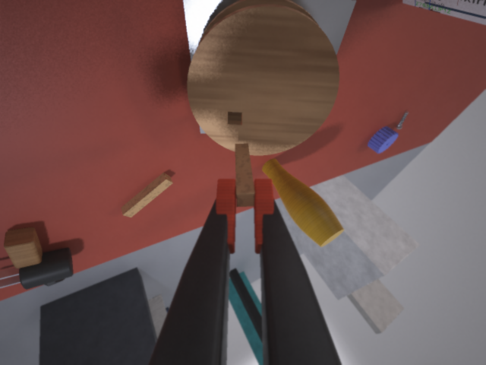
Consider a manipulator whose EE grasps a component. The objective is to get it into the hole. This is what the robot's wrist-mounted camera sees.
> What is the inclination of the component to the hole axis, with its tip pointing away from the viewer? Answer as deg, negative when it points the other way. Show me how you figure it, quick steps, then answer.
Tip at (241, 149)
50 mm back along its center line: (245, 200)
If it were straight, that would be at (240, 215)
The difference has a component of 12.8 px toward the viewer
At about 1.11 px/mm, that's 12.8 / 1.11 = 11.5 mm
Its rear end leans asin(11.5 / 50) = 13° that way, so its tip points away from the viewer
Answer: 13
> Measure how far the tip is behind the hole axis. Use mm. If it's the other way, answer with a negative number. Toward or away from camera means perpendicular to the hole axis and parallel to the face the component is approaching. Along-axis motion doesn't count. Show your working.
Tip at (241, 149), hole at (234, 118)
Gap along the axis ≈ 10.6 mm
Pushed straight in, it lands at (241, 139)
Its miss has a component of 19.7 px away from the viewer
Scale that way ≈ 1.26 px/mm
Offset = 19.7 / 1.26 = 15.6 mm
Answer: 15.6
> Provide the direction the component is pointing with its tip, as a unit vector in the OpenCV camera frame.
[-0.05, -0.61, 0.79]
